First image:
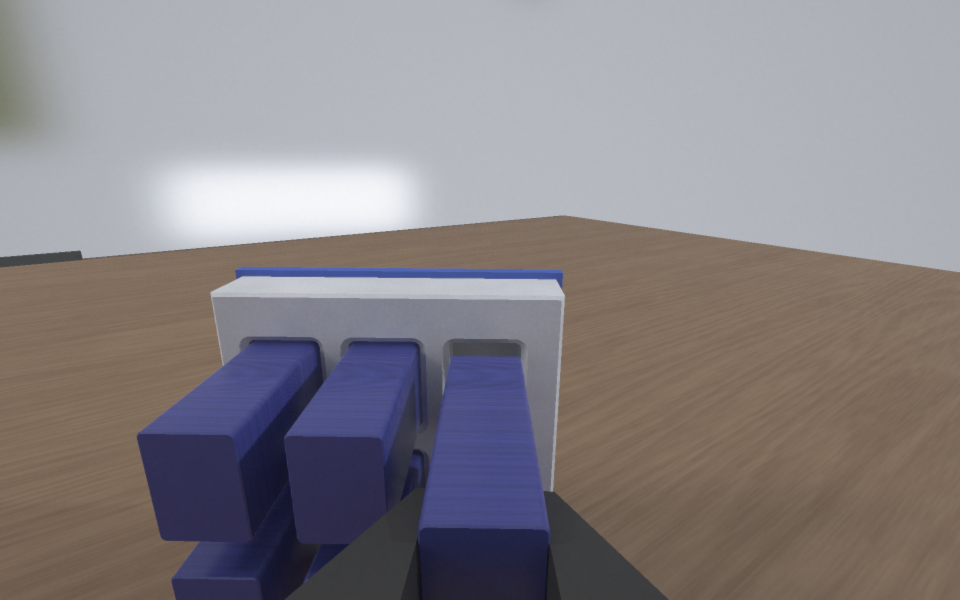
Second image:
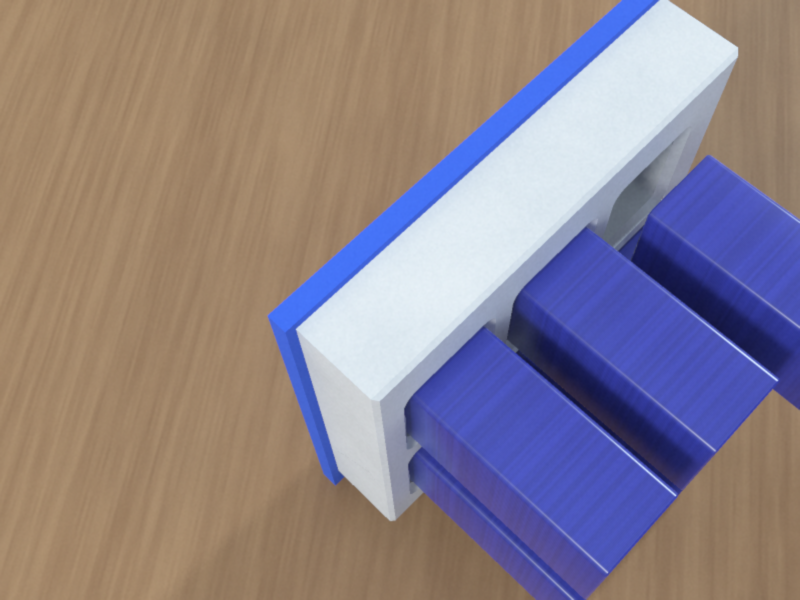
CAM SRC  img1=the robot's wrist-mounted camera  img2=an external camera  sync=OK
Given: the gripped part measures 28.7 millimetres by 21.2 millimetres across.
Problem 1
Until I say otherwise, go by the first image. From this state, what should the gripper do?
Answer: It's lined up and straight, so slide it straight in.

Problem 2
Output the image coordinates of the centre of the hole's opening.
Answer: [484, 389]

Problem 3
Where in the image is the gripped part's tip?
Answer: [485, 399]

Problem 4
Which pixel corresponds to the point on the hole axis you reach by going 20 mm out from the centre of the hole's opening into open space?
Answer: [483, 423]

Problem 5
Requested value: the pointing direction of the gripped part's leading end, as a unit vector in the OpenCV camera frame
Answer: [0.02, -0.29, 0.96]

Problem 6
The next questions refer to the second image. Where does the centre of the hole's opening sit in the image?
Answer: [641, 198]

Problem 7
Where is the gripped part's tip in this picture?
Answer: [665, 215]

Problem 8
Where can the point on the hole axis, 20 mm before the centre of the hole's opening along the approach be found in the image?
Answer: [712, 252]

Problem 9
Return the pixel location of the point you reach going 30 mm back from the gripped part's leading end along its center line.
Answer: [775, 299]

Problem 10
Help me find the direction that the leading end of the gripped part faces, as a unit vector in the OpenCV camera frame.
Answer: [-0.71, -0.63, 0.31]

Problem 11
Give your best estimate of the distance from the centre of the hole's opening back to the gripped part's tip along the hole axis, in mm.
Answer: 6.7 mm

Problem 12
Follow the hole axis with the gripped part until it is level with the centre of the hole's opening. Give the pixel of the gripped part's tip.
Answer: [641, 197]

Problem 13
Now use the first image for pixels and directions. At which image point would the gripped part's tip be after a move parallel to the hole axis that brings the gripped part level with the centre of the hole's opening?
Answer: [485, 389]
